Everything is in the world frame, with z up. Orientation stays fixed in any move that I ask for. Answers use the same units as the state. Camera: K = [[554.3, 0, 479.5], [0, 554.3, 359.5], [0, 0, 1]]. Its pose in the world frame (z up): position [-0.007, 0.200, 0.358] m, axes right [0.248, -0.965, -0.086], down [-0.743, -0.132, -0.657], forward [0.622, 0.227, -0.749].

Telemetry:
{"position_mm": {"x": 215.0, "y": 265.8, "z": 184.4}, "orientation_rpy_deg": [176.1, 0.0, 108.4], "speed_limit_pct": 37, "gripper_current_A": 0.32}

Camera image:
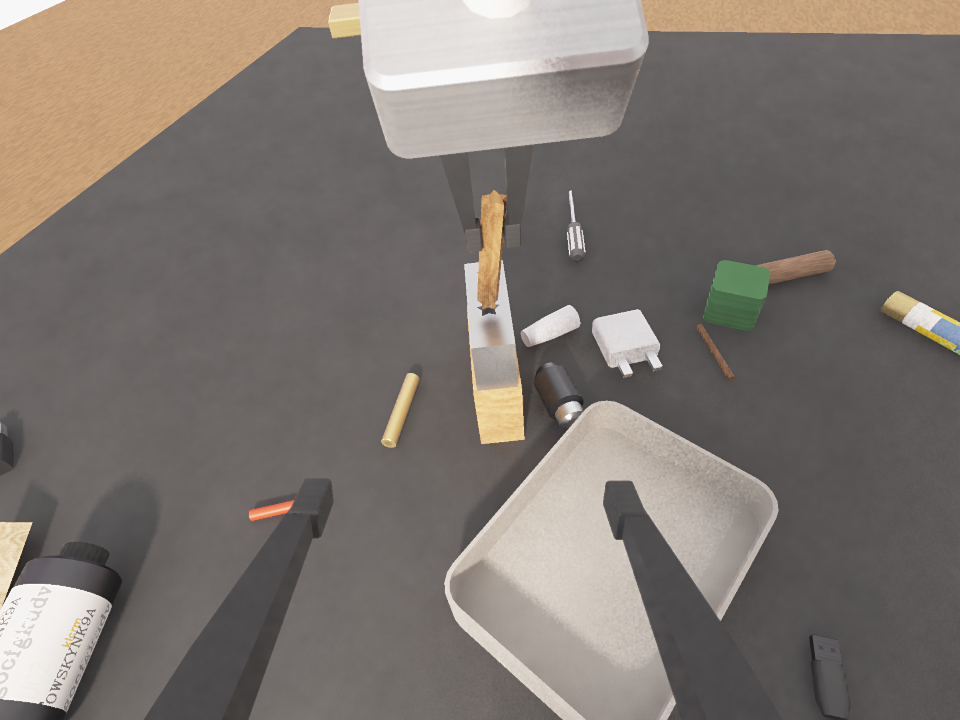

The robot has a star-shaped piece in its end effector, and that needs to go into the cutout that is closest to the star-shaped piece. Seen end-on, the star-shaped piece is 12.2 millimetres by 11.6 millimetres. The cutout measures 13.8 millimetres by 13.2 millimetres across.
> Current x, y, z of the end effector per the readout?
{"x": 215.0, "y": 265.8, "z": 184.4}

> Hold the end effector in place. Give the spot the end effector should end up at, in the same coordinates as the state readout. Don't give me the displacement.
{"x": 215.0, "y": 265.8, "z": 184.4}
